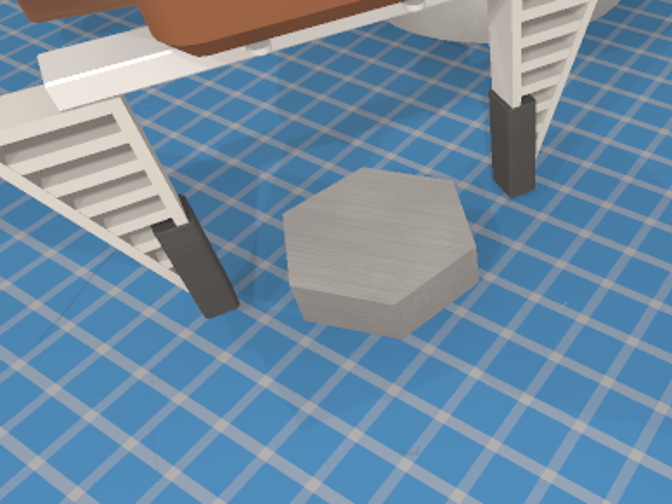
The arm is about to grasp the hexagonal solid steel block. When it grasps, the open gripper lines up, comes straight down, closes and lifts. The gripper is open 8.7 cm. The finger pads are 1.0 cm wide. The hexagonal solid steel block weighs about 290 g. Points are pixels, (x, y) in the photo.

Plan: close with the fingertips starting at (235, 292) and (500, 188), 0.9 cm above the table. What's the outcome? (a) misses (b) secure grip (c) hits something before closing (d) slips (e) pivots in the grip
b
